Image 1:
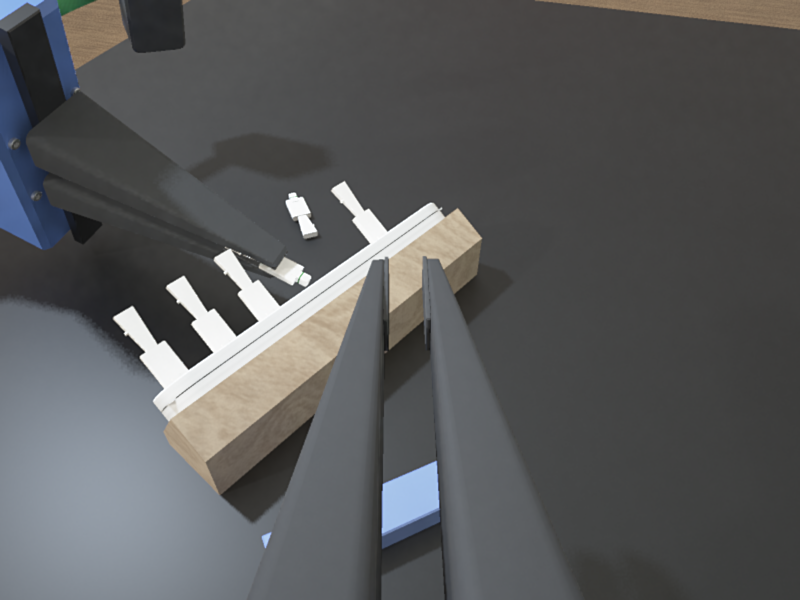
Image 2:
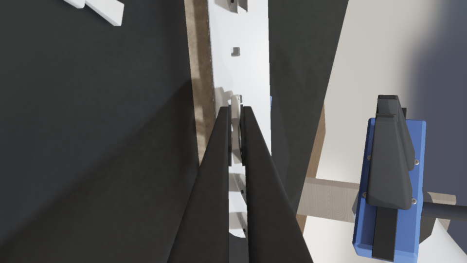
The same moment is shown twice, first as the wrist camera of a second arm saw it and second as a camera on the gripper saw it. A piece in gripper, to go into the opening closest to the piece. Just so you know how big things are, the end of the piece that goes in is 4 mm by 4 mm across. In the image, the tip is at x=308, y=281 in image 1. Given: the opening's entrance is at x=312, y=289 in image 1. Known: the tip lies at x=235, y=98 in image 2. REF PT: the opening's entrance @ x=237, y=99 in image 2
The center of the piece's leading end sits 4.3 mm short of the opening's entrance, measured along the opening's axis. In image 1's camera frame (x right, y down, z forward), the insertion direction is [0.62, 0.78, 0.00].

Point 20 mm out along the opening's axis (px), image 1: x=284, y=254
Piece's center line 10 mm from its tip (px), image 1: x=288, y=271
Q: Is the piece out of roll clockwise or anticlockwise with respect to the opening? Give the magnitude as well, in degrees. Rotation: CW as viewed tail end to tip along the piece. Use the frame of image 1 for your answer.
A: Hard to tell from this view: somewhere between 17° clockwise and 12° anticlockwise. I'd look again from closer, or from another side.
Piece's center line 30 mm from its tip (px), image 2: x=236, y=140
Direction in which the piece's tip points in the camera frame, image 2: [-0.01, -0.65, 0.76]
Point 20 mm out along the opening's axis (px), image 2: x=247, y=110
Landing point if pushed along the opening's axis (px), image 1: x=314, y=289
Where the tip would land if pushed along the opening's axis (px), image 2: x=233, y=95
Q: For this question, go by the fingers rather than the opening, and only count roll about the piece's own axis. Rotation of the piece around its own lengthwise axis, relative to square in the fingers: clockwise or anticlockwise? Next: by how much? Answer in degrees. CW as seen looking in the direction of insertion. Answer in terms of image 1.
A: Hard to tell from this view: probably between 0° and 30° anticlockwise. I'd look again from closer, or from another side.
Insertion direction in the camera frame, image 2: [-0.20, -0.32, 0.92]
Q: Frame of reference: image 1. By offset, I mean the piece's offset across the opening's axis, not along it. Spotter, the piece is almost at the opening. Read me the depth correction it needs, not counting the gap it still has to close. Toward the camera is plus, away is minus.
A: +3 mm
